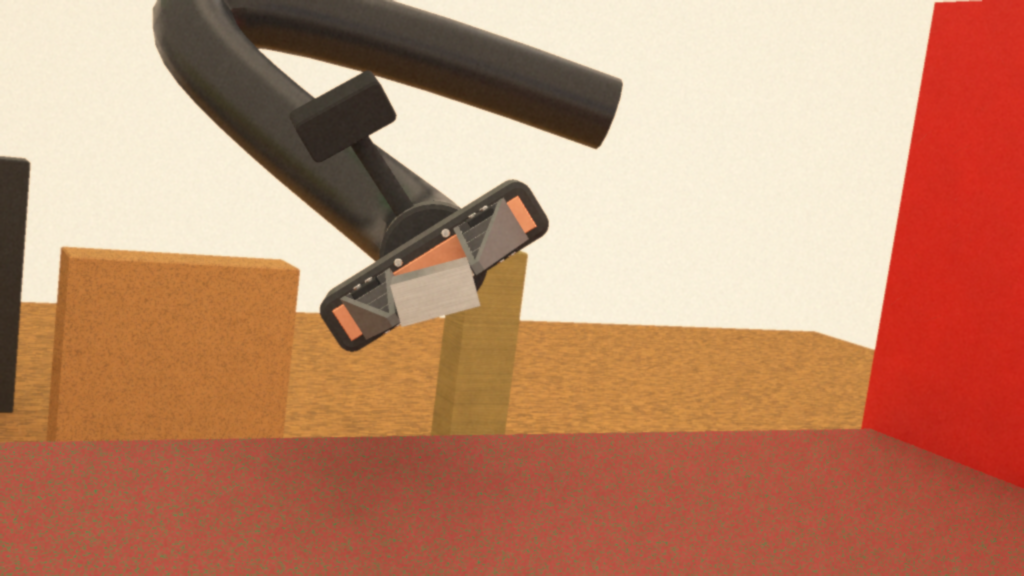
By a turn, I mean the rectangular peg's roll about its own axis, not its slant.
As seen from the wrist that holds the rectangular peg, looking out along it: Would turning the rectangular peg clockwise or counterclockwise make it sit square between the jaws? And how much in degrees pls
17° clockwise
